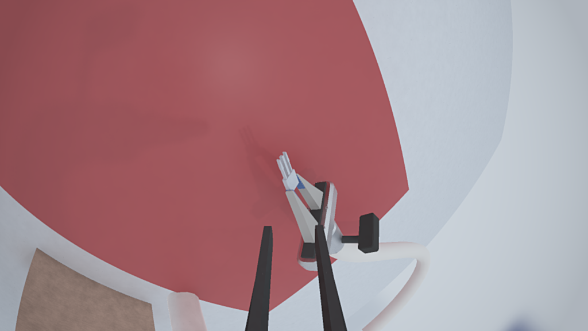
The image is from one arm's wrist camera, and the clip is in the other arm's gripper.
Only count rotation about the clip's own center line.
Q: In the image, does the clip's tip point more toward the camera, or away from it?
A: toward

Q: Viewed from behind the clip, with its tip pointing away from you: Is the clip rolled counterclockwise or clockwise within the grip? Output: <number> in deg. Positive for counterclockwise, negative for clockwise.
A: 14

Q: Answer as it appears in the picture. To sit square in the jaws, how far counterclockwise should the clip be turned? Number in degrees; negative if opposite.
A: 14

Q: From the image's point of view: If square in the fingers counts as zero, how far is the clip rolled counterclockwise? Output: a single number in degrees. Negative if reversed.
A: -14

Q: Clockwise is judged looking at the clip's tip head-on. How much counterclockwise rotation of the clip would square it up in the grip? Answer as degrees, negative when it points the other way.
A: 14
